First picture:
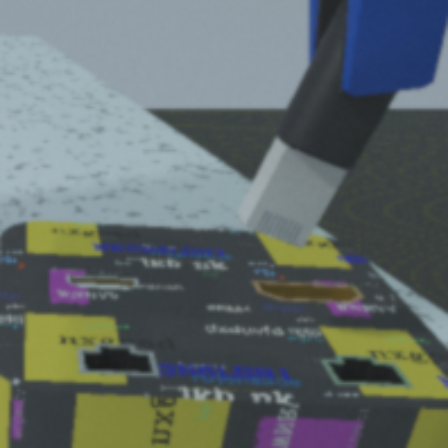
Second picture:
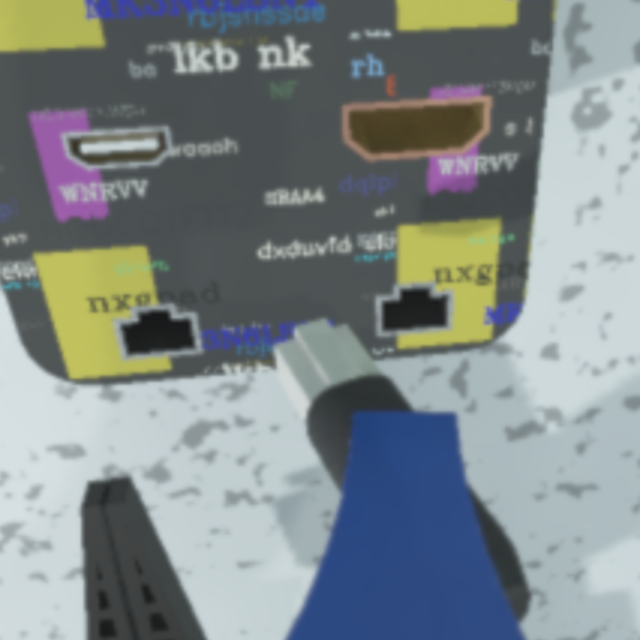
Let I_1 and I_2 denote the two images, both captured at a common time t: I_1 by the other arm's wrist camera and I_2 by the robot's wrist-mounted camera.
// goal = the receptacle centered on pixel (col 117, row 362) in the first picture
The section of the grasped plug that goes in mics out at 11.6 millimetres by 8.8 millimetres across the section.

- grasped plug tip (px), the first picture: [268, 231]
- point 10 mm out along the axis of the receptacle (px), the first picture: [123, 312]
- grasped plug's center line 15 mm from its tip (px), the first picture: [312, 152]
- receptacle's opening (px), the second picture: [158, 336]
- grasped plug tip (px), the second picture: [311, 350]
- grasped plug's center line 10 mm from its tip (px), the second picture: [337, 388]
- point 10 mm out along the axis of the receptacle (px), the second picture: [155, 372]
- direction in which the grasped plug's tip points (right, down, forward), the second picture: [-0.44, -0.57, 0.69]
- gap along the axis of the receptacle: 22.0 mm
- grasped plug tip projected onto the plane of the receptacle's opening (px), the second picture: [302, 271]
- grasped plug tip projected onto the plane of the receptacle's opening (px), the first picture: [245, 340]

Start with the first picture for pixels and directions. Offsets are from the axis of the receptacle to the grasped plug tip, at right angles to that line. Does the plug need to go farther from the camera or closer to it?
Closer to the camera, by 16.9 mm.

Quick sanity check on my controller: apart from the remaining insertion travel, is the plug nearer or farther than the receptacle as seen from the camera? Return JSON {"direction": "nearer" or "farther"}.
{"direction": "farther"}

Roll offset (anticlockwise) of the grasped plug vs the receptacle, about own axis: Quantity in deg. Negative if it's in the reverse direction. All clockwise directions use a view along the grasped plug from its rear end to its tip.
0.2

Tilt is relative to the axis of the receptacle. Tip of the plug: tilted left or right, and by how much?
Left by 17.0°

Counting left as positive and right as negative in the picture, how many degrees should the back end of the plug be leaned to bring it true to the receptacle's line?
17.0°
